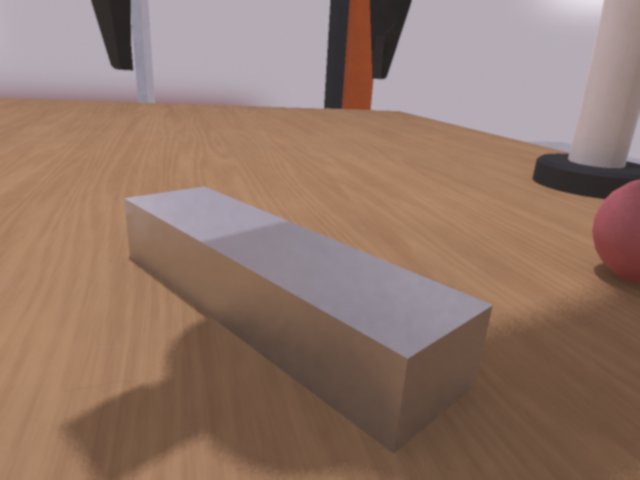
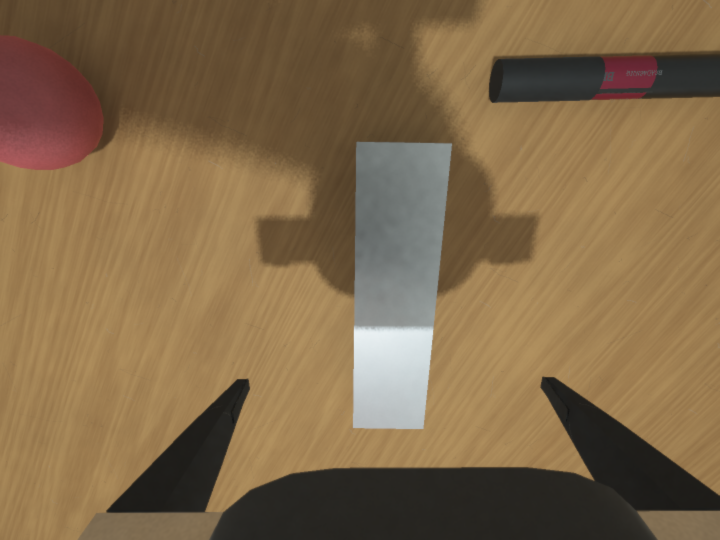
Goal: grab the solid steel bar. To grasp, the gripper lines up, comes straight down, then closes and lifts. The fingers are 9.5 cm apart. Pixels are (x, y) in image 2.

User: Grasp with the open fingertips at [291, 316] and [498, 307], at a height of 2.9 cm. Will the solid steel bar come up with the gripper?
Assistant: No.
